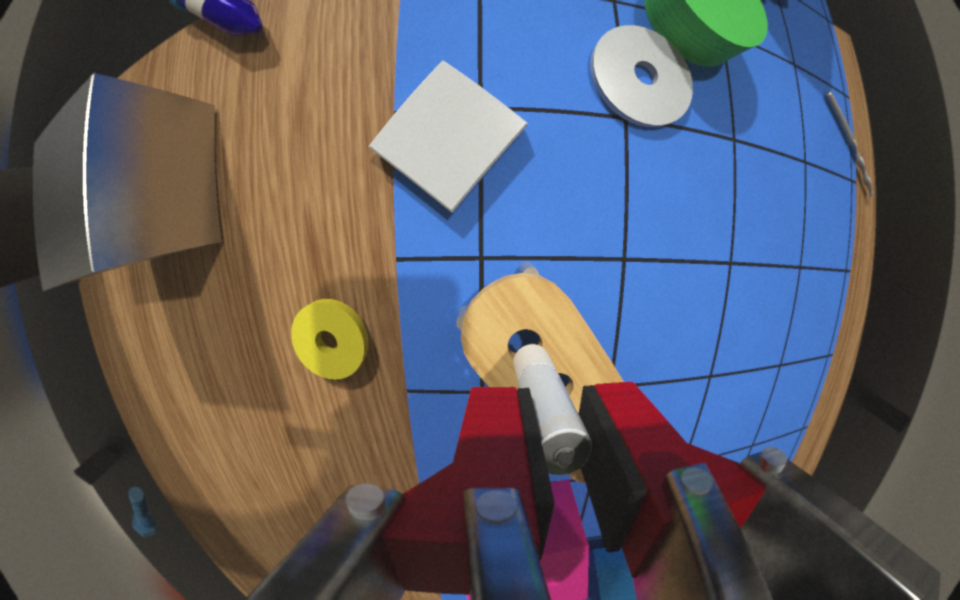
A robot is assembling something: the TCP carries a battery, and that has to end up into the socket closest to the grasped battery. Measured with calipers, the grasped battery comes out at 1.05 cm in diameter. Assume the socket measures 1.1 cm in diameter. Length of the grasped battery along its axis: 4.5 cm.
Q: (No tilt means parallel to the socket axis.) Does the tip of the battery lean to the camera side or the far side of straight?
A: It leans to the far side, by 3°.
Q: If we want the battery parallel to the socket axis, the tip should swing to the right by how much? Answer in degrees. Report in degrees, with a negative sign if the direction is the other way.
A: +1
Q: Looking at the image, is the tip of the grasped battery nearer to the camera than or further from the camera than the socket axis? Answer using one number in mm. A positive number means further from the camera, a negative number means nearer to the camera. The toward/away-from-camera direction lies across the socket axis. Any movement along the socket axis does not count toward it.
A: +1.7
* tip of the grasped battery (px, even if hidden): [531, 361]
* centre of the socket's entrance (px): [525, 345]
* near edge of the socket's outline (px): [520, 330]
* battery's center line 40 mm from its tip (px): [560, 441]
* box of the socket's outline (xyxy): [507, 329, 542, 361]
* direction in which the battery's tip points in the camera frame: [-0.01, -0.20, 0.98]
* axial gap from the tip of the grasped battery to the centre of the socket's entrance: 8.1 mm
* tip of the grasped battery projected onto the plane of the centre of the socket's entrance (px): [527, 350]
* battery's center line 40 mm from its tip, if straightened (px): [558, 449]
